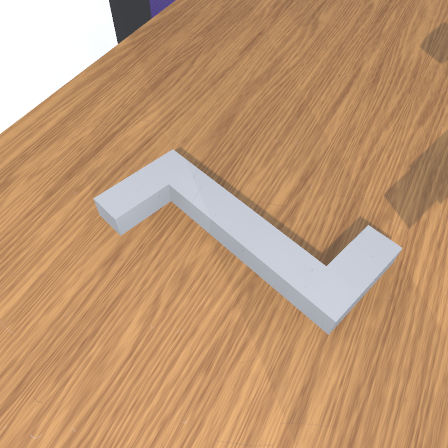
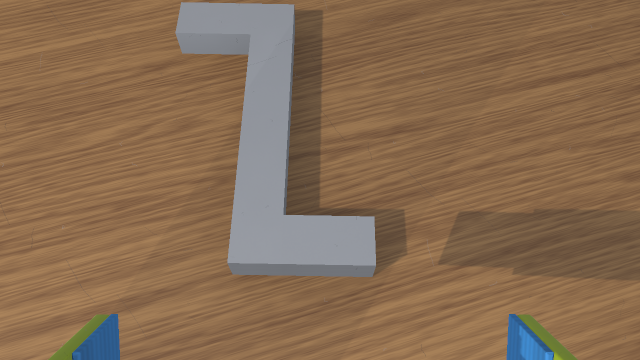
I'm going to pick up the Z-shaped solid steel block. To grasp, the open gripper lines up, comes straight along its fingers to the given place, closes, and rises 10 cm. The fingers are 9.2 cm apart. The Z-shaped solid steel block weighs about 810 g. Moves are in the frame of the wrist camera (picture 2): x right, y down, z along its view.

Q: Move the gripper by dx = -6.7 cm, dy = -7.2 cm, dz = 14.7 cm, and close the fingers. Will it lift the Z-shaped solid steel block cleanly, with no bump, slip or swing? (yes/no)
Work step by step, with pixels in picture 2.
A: Open fingertips: (100, 122) and (276, 123)
Their height above the table: 1.5 cm
Way in: a finger hits the Z-shaped solid steel block at (276, 144).
Answer: no

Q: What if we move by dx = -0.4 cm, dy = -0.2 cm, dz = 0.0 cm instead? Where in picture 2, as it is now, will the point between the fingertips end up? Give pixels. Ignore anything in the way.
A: (295, 349)
